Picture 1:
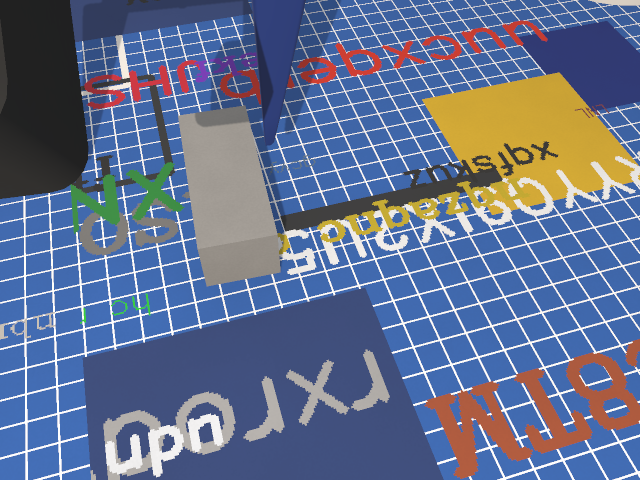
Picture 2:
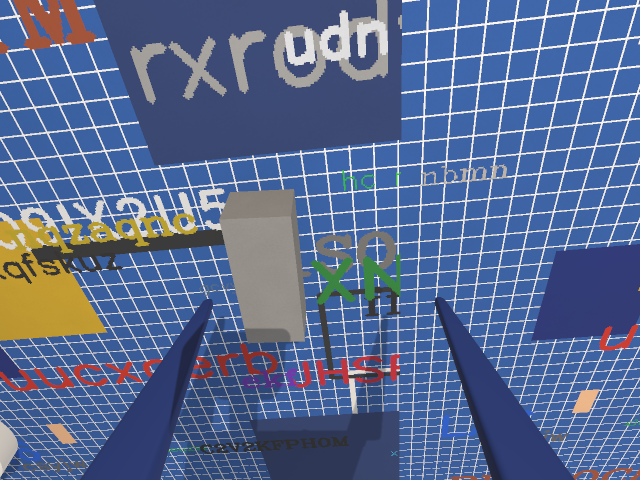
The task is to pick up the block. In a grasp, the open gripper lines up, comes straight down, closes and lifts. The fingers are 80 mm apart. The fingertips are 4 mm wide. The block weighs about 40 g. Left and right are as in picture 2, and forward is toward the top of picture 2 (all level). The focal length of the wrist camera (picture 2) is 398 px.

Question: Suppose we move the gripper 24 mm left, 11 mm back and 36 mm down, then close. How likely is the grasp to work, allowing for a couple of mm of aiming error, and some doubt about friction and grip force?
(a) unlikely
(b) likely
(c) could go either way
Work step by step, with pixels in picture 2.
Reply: Open fingertips: (182, 265) and (359, 263)
Their height above the table: 12 mm
Way in: clear.
The fingers overlap it by 11 mm from their tips.
Width at the pads: 27 mm
Once gripped, the pads press on it head-on.
Weight: about 40 g
Center of mass: (269, 270), 5 mm horizontally from the middle of where it's gripped
The pads can hold that.
Answer: b
